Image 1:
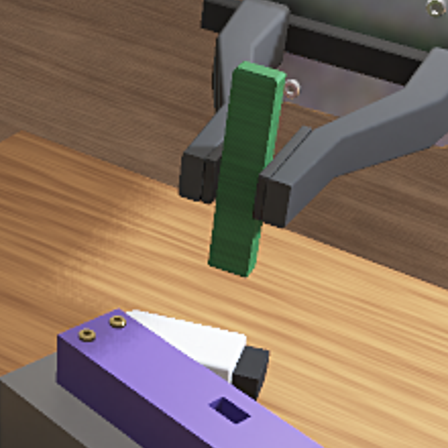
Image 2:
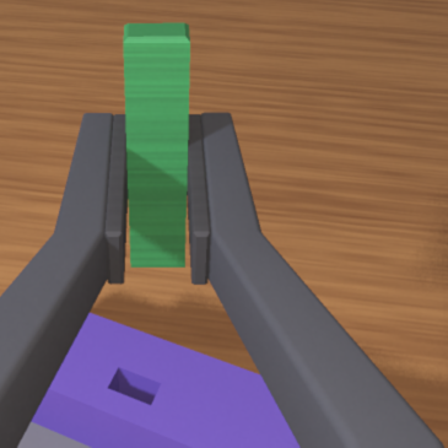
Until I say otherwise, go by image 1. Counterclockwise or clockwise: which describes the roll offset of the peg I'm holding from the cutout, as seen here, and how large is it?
Counterclockwise, 23°.
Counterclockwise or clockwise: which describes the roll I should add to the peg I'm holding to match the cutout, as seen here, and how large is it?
Clockwise, 23°.
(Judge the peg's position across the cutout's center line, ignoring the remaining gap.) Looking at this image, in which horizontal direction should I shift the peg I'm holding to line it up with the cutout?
To the right.
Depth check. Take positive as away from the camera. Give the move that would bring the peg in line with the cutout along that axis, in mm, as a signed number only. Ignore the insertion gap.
-1.8
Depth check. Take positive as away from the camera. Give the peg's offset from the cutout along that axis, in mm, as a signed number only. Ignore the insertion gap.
+1.8
